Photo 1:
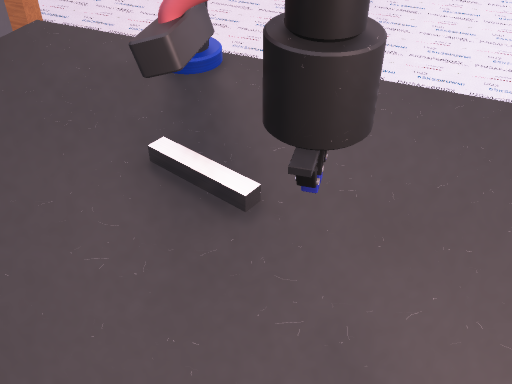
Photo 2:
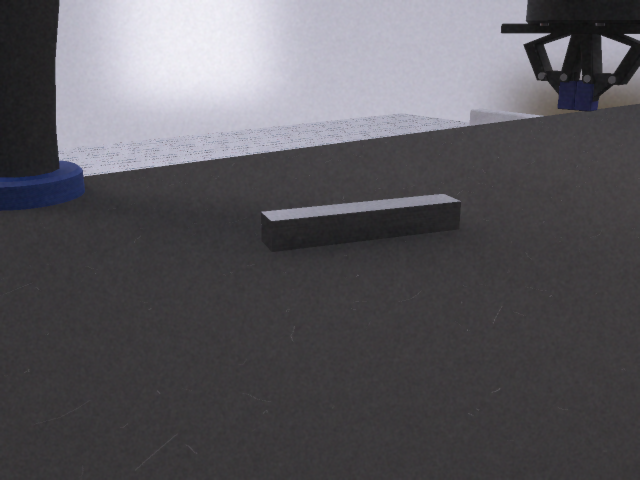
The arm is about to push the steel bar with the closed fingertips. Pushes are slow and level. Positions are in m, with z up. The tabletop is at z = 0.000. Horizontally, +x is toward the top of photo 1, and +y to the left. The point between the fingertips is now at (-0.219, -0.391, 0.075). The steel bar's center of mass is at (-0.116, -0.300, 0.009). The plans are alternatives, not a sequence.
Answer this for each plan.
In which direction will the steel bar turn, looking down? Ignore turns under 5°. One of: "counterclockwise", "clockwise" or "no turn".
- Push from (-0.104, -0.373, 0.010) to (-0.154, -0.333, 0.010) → clockwise
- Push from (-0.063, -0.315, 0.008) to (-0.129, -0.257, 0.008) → counterclockwise
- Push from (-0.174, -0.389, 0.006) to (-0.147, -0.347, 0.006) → no turn
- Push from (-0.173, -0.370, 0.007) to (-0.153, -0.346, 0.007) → no turn
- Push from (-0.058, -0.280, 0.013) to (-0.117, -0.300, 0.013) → counterclockwise
